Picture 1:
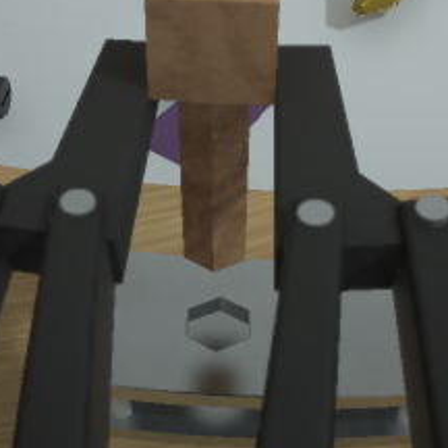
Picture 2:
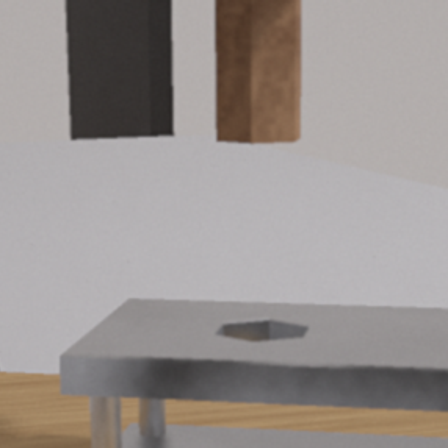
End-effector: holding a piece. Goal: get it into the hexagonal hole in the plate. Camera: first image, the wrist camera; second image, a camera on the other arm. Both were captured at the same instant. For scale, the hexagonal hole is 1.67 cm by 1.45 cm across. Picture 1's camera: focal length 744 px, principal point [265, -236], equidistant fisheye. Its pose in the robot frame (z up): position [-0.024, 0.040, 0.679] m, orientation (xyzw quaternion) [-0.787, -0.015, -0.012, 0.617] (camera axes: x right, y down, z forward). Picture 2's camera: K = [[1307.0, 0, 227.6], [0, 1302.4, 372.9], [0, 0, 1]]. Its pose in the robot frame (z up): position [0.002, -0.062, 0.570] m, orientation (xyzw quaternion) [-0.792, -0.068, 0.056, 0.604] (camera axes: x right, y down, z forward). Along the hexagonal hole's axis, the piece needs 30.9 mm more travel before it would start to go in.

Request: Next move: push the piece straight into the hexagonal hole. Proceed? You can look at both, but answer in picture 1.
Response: Yes. It's lined up and straight, so slide it straight in.
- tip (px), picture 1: [215, 246]
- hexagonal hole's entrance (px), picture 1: [217, 323]
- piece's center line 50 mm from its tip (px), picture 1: [215, 63]
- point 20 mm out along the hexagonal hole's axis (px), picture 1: [217, 276]
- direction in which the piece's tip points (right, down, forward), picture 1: [-0.04, 0.97, 0.24]
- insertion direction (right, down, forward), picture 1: [-0.04, 0.97, 0.24]
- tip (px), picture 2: [258, 140]
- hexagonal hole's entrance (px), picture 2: [261, 329]
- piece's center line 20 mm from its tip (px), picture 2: [258, 9]
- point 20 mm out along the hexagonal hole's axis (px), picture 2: [261, 208]
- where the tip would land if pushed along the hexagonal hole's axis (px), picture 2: [258, 329]
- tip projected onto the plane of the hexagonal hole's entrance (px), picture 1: [215, 323]
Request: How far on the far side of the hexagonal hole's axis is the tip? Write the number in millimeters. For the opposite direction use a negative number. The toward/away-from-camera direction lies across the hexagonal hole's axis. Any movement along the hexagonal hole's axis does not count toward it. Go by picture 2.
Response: 0.0
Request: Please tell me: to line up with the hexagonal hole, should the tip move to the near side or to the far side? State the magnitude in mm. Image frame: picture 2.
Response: 0.0 mm
